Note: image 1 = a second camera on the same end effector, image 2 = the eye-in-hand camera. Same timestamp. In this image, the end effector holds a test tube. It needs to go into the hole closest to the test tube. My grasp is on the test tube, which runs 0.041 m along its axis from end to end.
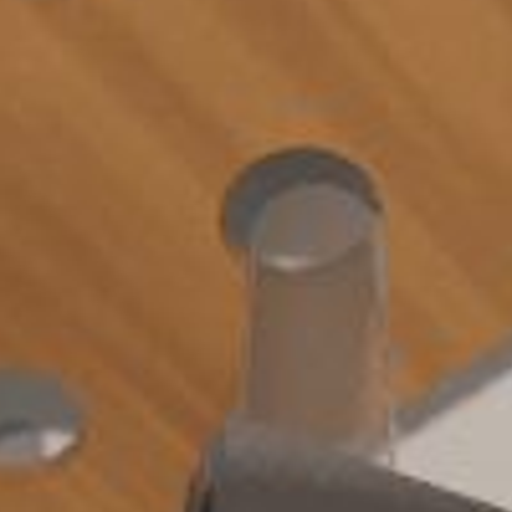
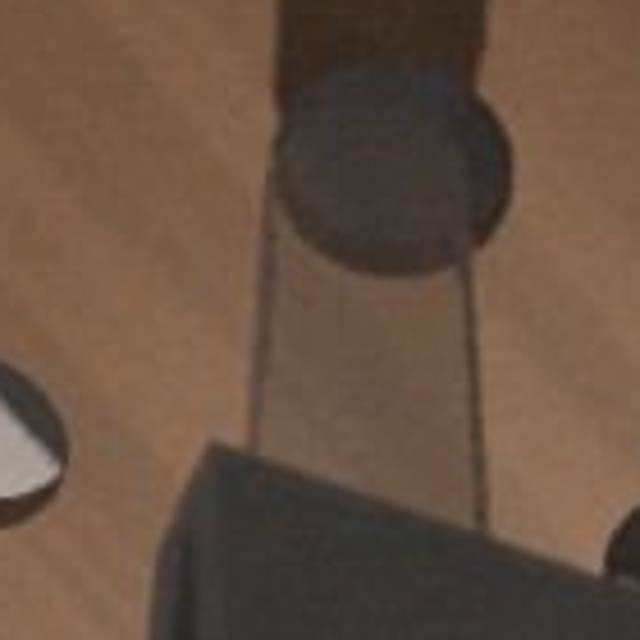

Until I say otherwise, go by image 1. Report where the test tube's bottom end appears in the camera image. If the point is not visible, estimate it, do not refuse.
(317, 238)

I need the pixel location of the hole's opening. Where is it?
(300, 220)

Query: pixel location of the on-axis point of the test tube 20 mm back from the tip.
(315, 422)

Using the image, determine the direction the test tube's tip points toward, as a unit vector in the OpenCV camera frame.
[0.01, -0.58, 0.81]

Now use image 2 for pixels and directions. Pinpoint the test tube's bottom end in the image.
(366, 181)

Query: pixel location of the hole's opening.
(392, 171)

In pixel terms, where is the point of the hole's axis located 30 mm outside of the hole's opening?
(309, 608)

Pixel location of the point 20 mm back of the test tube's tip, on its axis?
(365, 462)

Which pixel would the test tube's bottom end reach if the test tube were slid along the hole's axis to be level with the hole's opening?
(370, 162)

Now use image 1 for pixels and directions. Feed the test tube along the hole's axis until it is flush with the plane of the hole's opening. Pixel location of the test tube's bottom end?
(315, 224)

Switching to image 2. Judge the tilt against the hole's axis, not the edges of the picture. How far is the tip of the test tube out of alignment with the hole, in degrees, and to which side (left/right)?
6 degrees, left
